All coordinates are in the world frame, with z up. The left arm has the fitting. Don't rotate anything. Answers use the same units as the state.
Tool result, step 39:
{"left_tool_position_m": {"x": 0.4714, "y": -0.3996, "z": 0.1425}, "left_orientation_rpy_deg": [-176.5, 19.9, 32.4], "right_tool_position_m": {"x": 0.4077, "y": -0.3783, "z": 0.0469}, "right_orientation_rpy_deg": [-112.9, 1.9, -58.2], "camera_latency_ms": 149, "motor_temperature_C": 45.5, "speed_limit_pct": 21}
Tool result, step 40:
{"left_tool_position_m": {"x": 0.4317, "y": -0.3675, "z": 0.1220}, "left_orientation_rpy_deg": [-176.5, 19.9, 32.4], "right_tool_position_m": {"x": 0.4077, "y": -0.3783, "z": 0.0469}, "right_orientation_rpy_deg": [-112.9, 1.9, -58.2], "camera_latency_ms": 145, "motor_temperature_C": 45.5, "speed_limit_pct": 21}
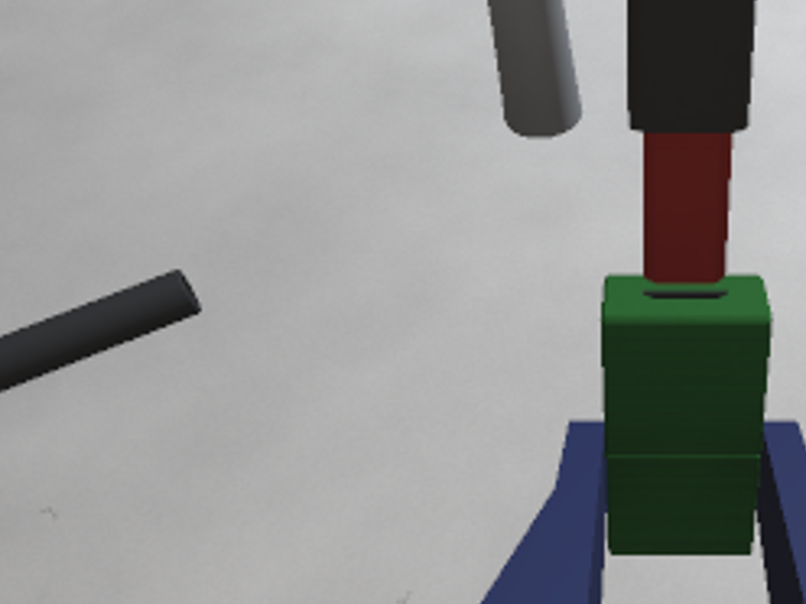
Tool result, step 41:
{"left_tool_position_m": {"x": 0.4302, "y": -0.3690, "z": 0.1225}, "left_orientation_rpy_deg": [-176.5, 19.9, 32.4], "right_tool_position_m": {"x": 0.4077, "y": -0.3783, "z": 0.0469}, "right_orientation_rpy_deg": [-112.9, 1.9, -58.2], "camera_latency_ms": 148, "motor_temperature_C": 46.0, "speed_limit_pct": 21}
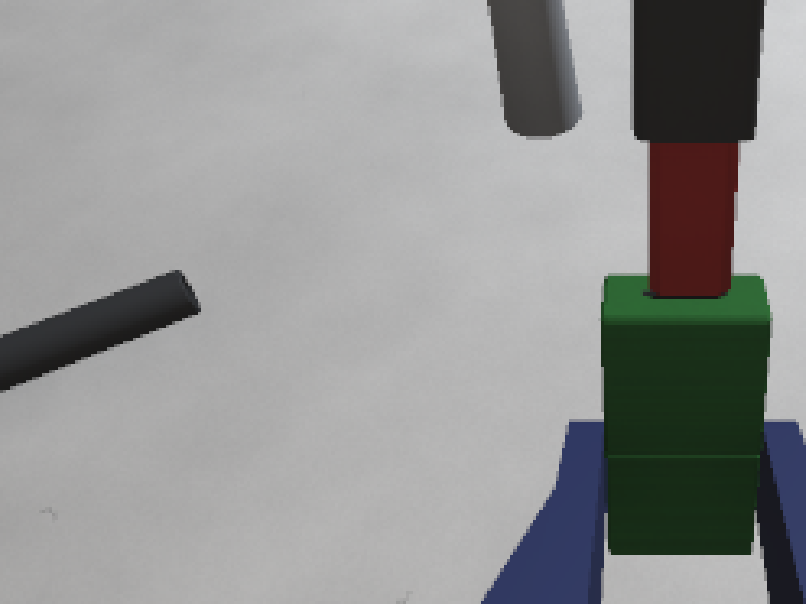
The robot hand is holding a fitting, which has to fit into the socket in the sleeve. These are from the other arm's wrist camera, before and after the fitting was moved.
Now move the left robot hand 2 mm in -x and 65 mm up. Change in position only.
{"x": -0.0020, "y": 0.0000, "z": 0.0650}

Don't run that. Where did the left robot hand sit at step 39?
{"x": 0.4714, "y": -0.3996, "z": 0.1425}

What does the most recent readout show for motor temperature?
46.0 C
